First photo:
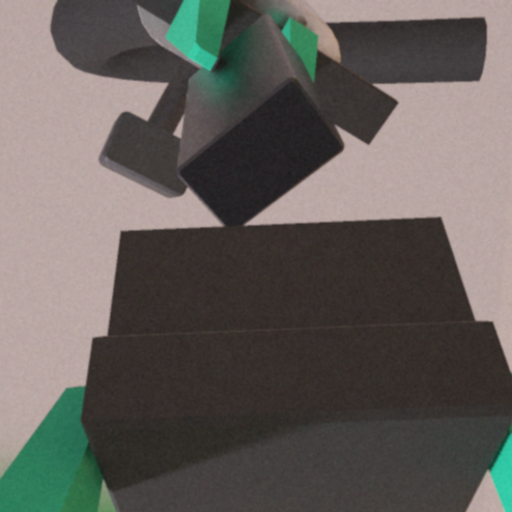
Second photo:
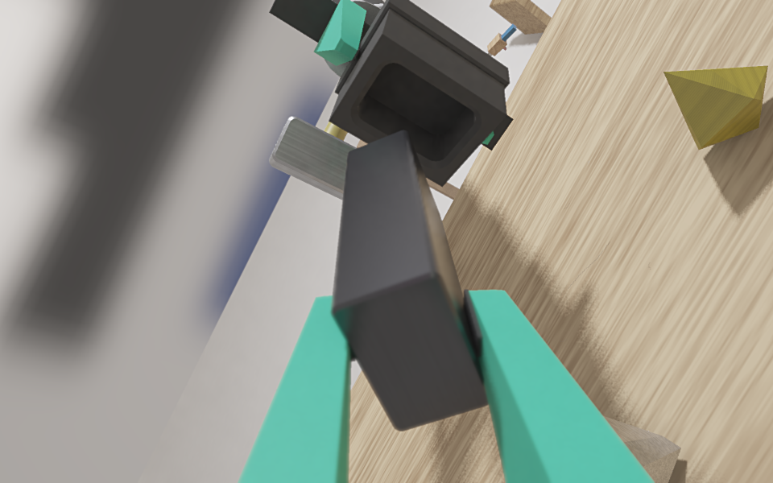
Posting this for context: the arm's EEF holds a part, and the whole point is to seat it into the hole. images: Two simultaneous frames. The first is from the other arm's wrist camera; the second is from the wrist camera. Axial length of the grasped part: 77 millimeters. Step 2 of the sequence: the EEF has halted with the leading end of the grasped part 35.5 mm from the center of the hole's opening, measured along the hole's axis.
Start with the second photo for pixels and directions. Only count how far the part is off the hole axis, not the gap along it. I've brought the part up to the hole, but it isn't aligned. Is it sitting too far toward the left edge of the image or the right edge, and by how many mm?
The left edge, 3 mm
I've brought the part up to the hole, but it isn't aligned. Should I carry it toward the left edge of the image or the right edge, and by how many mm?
The right edge, 3 mm
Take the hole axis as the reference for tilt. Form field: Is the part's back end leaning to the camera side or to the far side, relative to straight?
The back end leans 16° to the camera side.
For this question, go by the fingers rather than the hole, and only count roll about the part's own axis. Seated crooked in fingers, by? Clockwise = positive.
-21°
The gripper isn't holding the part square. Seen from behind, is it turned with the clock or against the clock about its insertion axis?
It's turned against the clock.
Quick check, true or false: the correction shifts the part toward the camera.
True
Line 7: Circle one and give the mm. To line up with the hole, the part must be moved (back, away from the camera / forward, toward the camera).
Forward, toward the camera, 3 mm
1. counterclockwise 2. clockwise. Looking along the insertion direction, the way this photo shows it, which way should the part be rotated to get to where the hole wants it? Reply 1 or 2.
1
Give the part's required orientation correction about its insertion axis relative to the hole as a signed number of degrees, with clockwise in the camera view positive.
-36°
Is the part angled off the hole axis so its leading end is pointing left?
Yes
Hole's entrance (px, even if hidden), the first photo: (278, 304)
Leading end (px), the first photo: (260, 160)
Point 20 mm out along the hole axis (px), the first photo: (271, 225)
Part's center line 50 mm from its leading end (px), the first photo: (249, 95)
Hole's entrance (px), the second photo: (415, 118)
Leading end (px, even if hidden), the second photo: (395, 186)
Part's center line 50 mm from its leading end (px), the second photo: (405, 275)
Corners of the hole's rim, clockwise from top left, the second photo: (388, 60), (481, 119), (438, 168), (351, 117)
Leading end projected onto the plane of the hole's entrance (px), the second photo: (405, 123)
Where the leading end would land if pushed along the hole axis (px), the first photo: (270, 289)
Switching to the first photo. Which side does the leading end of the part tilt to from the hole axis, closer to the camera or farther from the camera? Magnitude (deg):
Closer, 17 degrees
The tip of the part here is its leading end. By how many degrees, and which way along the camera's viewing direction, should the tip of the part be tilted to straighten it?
17° away from the camera
